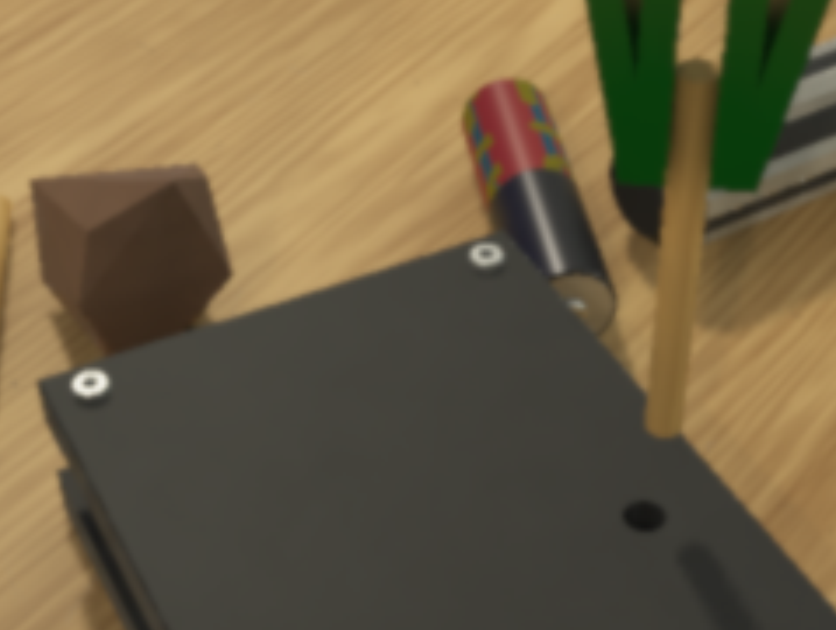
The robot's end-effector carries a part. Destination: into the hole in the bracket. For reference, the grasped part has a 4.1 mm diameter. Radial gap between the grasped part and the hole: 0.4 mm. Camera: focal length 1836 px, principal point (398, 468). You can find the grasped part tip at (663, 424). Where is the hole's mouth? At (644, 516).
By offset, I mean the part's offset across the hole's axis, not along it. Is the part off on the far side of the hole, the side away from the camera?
Yes
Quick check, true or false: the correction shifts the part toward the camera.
True
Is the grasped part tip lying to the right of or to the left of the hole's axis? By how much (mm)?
Right, 1 mm
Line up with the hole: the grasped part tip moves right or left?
Left
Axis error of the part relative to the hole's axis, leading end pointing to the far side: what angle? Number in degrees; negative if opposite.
0
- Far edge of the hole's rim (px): (645, 501)
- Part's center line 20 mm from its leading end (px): (677, 282)
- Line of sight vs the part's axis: 47°
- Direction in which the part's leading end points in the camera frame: [0.03, 0.71, 0.70]
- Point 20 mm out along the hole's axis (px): (656, 384)
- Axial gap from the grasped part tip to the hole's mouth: 11 mm
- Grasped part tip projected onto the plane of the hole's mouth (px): (657, 492)
